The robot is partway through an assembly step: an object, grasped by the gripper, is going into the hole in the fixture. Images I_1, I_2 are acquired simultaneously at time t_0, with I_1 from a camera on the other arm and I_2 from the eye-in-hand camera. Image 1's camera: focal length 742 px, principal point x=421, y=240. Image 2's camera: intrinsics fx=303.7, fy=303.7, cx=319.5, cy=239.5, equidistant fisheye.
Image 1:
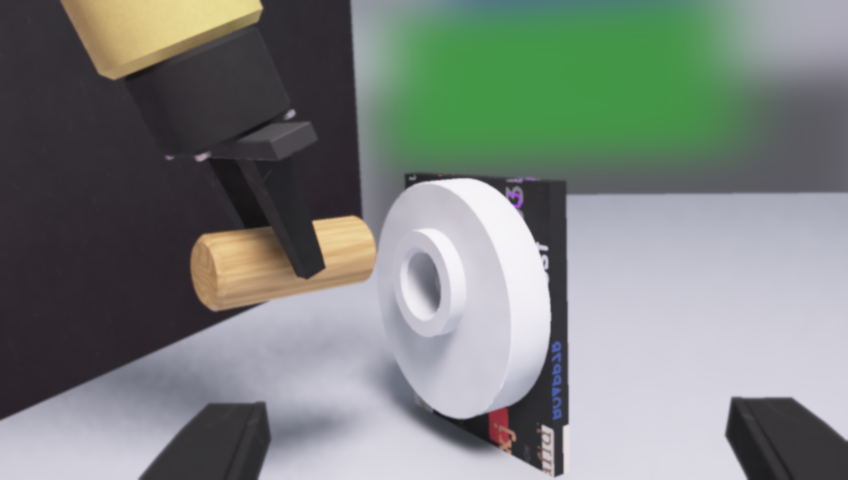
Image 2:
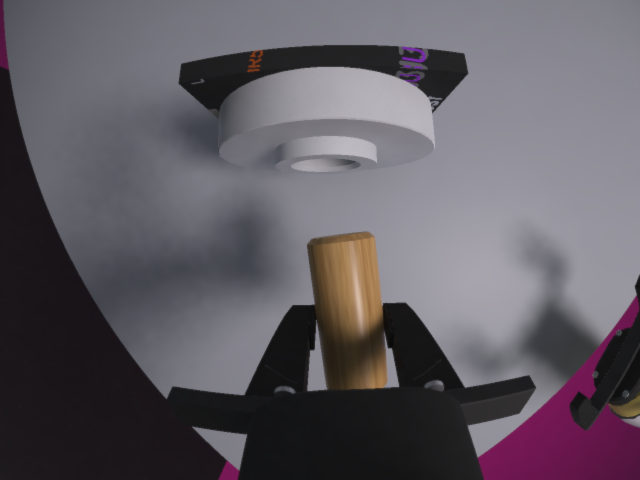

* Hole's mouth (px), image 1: x=420, y=284
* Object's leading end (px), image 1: x=360, y=249
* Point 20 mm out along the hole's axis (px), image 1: x=376, y=291
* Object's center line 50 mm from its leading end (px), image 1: x=234, y=268
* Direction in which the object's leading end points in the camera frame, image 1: [0.77, -0.12, 0.62]
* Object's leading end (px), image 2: x=340, y=234
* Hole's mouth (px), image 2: x=326, y=165
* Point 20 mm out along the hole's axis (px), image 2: x=327, y=212
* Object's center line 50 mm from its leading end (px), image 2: x=354, y=362
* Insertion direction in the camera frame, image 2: [-0.02, -1.00, -0.05]
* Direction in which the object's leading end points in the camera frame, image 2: [-0.13, -0.99, -0.04]
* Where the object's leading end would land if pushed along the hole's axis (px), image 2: x=338, y=156
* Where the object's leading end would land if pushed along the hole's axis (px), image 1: x=424, y=240
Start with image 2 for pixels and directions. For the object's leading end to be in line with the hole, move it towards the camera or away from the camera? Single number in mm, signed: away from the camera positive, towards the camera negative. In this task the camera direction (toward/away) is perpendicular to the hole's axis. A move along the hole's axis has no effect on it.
18
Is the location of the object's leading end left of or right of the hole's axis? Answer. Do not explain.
Right
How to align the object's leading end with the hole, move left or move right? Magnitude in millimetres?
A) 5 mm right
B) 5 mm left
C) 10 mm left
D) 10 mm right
B
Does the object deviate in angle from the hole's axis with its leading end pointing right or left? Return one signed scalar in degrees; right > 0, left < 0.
-6
